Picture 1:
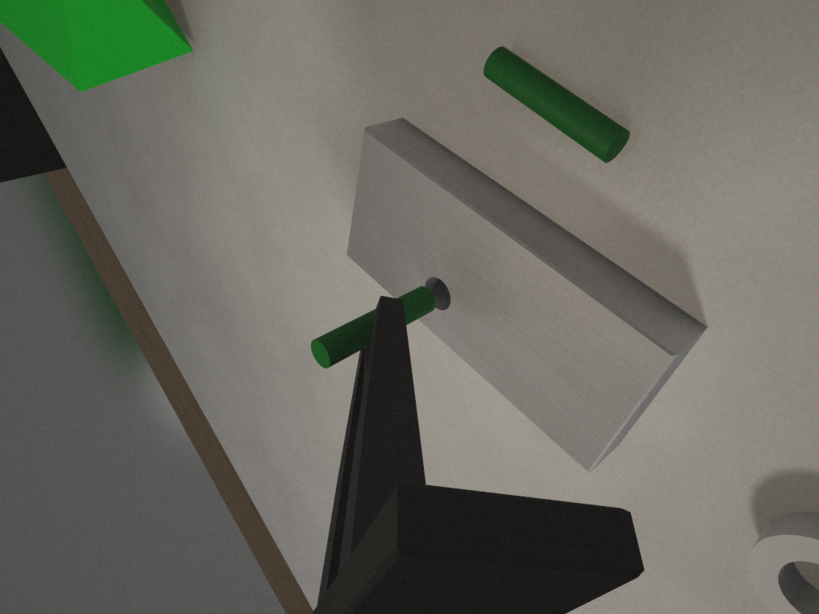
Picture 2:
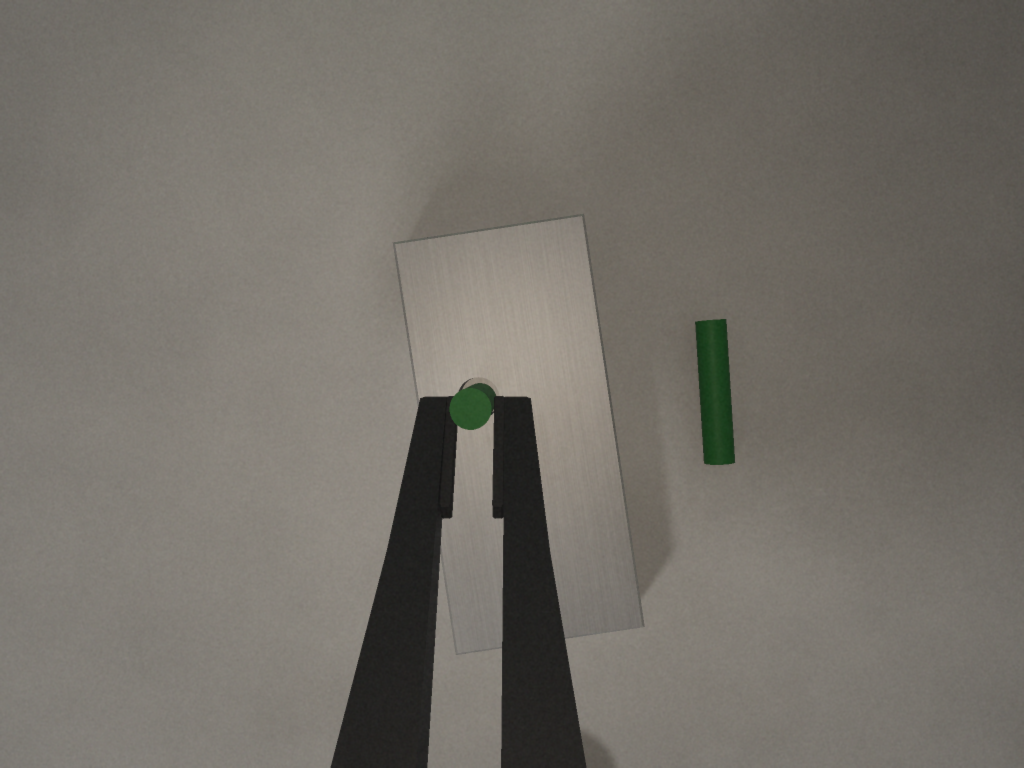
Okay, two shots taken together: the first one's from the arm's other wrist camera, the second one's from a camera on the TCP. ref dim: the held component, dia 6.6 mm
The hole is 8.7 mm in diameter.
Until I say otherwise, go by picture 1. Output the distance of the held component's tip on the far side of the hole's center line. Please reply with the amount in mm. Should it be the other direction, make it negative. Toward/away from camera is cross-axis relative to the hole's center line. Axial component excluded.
-0.5
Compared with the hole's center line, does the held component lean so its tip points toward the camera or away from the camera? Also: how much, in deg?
0°
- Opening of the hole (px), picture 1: (437, 293)
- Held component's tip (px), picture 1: (425, 299)
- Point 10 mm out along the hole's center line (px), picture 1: (407, 309)
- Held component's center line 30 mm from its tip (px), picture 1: (324, 352)
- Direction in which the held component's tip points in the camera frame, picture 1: [0.72, -0.38, 0.58]
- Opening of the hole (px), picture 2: (478, 398)
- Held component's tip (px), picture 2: (480, 399)
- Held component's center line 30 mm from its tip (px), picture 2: (470, 408)
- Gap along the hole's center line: 4.5 mm
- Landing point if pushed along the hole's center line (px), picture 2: (480, 398)
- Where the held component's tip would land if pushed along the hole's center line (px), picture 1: (438, 292)
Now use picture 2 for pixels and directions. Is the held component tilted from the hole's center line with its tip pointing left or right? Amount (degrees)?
0°
